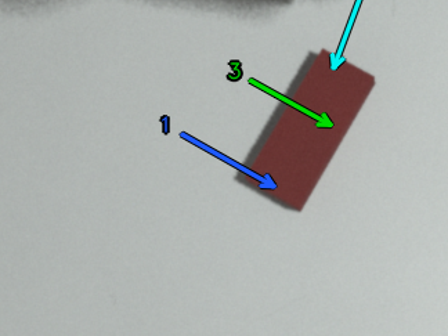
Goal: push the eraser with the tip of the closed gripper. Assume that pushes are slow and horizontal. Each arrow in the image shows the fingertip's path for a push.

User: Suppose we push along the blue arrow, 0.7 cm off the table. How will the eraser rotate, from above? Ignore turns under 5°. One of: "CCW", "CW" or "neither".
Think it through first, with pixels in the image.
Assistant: The push goes from (182, 134) to (273, 186).
In the image, it goes mostly right.
The center of mass is at (311, 129).
The push's line passes below the center of mass.
Pushing right, below the center of mass, turns it counterclockwise.
Answer: CCW
